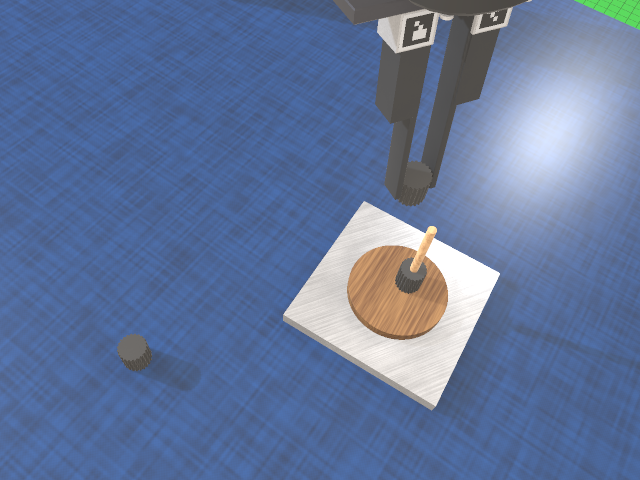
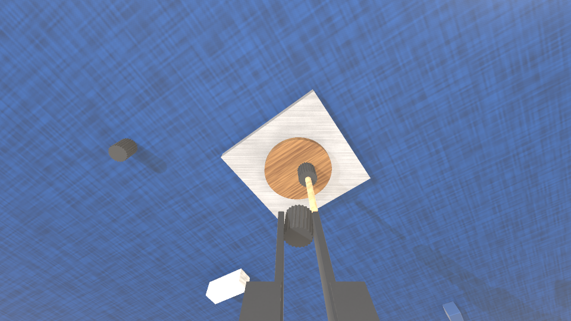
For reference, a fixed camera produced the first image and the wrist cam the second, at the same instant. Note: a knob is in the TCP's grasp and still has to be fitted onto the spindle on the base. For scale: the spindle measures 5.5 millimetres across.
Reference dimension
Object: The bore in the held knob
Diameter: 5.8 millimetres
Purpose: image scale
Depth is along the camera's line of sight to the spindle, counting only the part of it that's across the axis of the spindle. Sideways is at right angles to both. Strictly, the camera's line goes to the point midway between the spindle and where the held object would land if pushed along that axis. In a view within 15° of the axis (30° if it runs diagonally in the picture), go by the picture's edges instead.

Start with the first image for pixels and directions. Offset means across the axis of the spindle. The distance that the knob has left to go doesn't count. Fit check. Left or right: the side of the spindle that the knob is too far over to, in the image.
Left
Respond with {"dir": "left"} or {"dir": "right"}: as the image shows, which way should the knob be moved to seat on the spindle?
{"dir": "right"}
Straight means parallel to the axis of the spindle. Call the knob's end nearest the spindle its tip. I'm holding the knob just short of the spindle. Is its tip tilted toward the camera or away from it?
Away from the camera.
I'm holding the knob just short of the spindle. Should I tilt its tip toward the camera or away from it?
Toward the camera.
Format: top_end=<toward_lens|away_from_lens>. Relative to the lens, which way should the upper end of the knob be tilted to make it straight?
top_end=away_from_lens
